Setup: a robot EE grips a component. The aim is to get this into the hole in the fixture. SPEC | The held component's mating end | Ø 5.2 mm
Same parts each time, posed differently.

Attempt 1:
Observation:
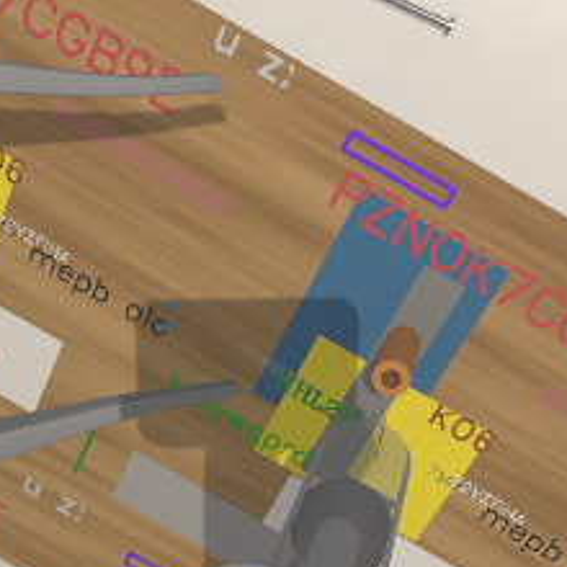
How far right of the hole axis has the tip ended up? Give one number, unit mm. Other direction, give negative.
0.0

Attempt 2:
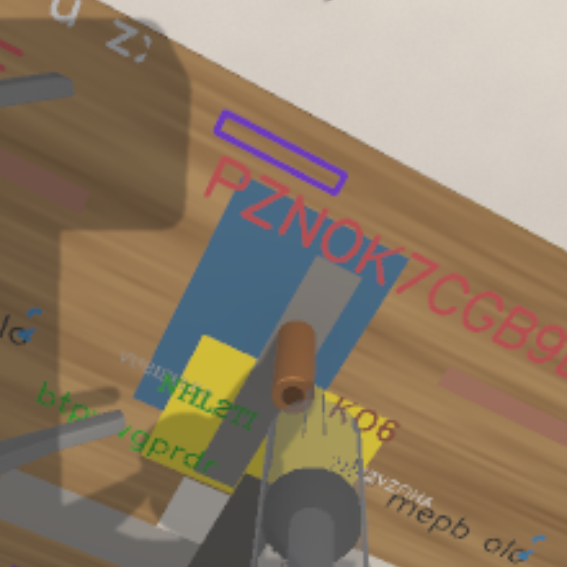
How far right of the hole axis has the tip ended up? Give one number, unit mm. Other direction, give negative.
+5.5

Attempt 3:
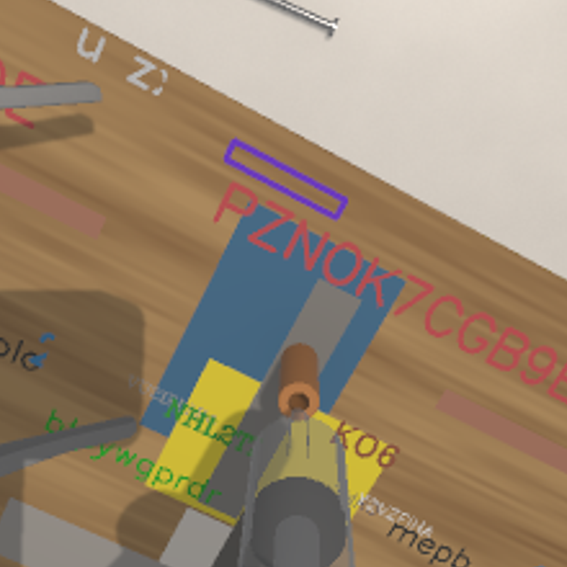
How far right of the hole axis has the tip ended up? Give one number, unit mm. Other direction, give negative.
+0.1
